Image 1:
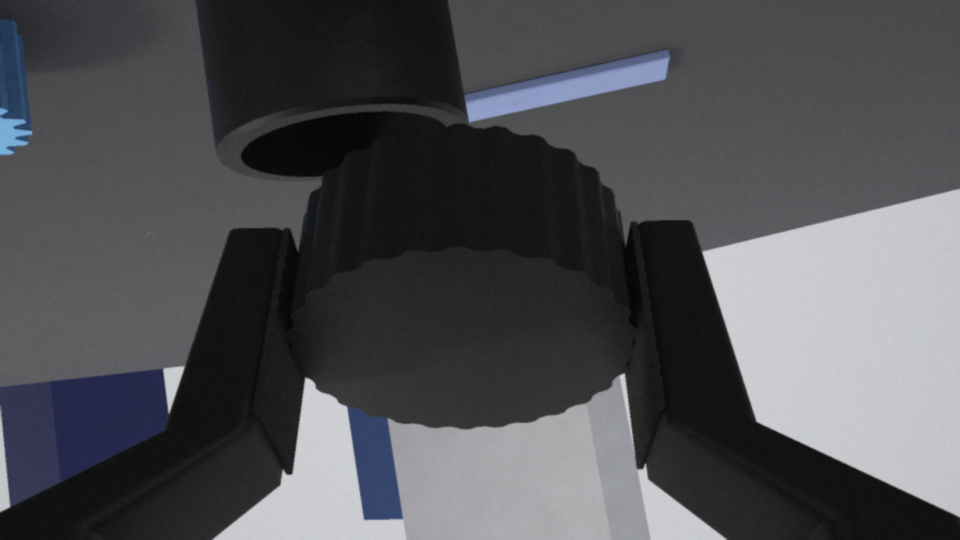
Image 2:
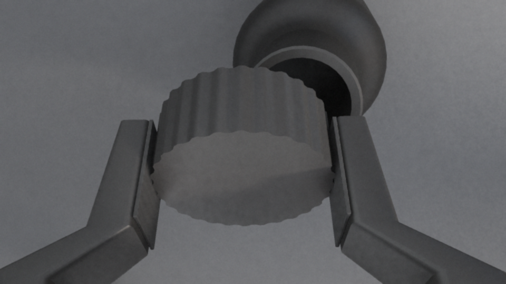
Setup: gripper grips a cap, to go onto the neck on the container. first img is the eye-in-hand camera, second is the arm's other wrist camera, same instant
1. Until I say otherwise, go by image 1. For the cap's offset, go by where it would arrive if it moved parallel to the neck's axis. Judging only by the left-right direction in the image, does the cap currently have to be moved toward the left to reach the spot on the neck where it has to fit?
Yes
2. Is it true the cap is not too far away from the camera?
Yes
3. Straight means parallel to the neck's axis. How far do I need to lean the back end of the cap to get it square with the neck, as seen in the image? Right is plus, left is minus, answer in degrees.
10°
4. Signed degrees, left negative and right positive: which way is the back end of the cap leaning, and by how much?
-10°
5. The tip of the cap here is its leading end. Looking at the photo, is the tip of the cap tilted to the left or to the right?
To the right.
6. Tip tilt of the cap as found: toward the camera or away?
As found, the tip is tilted 29° away from the camera.
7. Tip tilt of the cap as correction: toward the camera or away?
As correction, the tip should be tilted 29° toward the camera.
